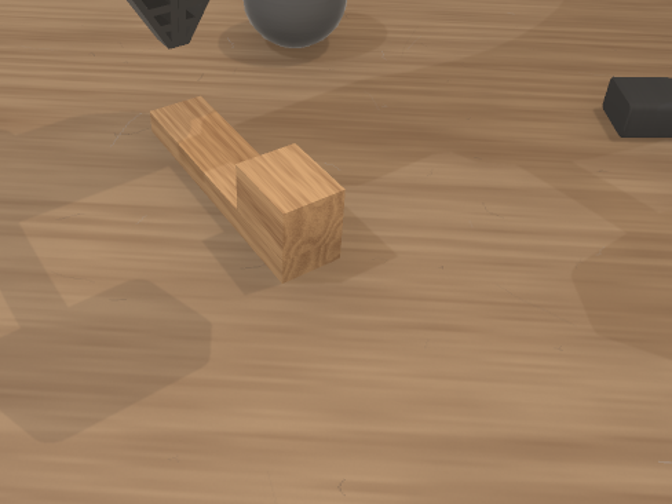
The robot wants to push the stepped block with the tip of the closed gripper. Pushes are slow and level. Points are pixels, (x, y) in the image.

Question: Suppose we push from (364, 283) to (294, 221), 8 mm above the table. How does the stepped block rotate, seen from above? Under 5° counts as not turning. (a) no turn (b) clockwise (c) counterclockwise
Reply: a
